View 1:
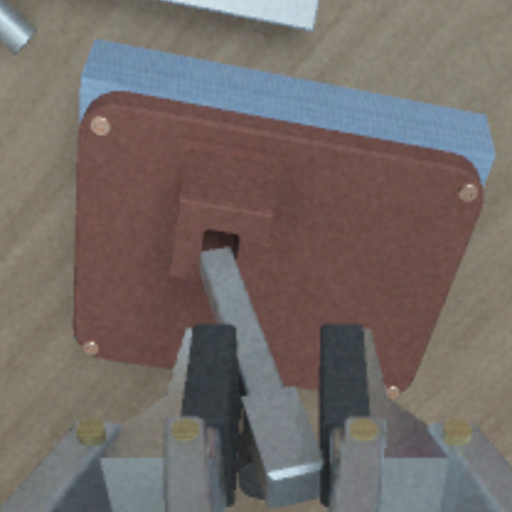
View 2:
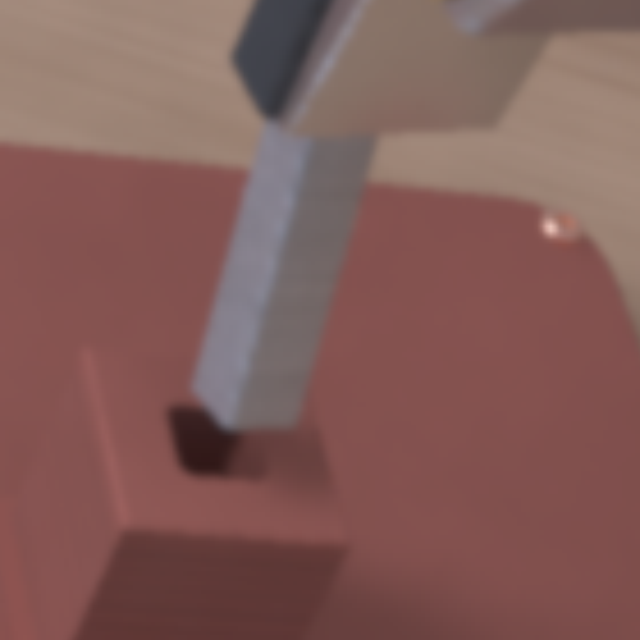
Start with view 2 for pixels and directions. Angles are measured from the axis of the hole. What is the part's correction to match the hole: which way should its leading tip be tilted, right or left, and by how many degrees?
Left, 9 degrees

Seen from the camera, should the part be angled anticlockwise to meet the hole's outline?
No

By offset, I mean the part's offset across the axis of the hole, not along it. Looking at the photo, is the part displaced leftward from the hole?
No

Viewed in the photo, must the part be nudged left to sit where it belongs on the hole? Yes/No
Yes

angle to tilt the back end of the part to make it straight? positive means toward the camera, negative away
+14°
